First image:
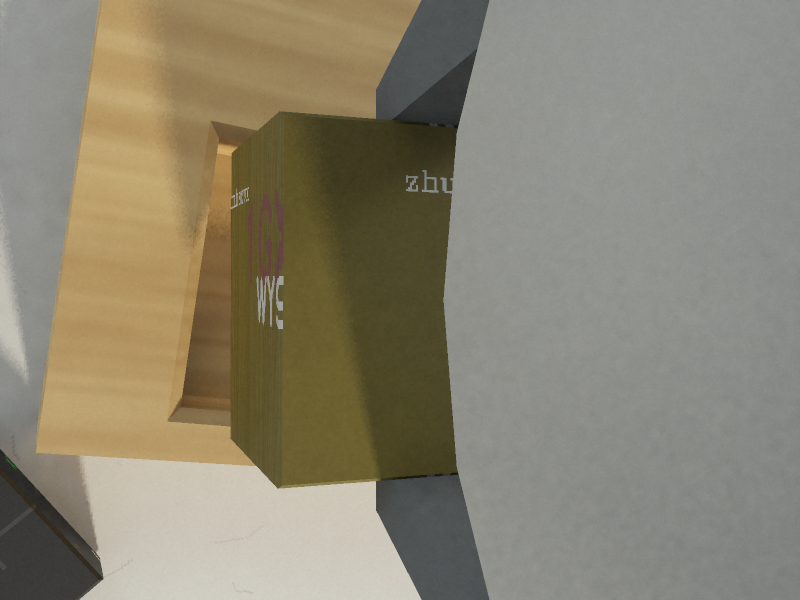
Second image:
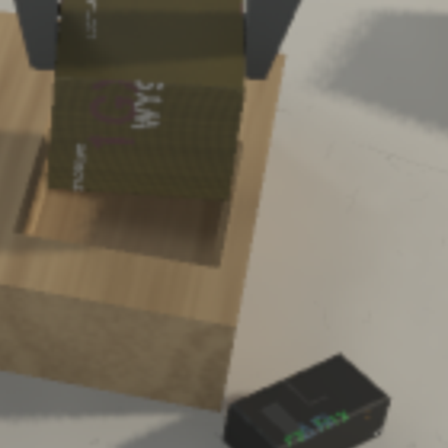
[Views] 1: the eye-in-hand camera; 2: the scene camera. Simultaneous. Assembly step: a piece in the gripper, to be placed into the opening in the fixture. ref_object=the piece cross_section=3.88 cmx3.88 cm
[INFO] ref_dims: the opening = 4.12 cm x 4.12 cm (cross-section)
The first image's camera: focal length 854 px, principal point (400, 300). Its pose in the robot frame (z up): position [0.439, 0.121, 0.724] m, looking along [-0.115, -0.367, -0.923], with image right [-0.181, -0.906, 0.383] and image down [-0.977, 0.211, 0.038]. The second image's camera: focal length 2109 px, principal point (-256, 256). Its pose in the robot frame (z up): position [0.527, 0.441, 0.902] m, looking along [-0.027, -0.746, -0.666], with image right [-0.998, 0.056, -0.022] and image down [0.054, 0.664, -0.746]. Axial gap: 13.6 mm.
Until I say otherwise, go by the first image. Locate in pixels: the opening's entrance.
(332, 291)

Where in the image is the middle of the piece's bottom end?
(365, 296)

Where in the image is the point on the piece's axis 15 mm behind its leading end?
(402, 298)

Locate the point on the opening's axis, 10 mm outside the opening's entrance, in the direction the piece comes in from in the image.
(353, 293)

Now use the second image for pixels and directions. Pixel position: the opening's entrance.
(131, 186)

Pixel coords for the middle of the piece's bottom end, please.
(138, 137)

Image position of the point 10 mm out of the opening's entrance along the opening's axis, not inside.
(135, 151)

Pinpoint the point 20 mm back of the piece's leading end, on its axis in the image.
(146, 66)

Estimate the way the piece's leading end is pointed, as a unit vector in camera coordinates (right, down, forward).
[0.05, 0.72, 0.69]

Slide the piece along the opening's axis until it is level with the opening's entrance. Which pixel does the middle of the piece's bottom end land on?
(132, 184)

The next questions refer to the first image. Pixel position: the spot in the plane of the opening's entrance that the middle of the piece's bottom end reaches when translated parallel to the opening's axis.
(336, 293)

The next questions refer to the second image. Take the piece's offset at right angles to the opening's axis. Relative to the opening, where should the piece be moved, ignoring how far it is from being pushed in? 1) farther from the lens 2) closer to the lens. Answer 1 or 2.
2

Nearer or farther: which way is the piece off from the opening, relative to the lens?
Farther

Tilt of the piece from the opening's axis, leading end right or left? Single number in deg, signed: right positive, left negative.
1

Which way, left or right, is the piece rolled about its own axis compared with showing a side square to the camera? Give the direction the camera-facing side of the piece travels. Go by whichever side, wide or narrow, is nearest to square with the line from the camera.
right

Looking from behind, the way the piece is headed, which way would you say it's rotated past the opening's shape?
Counterclockwise.

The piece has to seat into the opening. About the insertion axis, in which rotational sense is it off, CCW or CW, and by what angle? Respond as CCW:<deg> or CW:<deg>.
CCW:8

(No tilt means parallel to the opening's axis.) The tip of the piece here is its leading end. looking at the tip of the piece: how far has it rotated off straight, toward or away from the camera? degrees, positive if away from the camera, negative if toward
+2°

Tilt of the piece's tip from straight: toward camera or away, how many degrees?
Away, 2°

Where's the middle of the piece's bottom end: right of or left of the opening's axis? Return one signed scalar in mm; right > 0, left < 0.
0.3
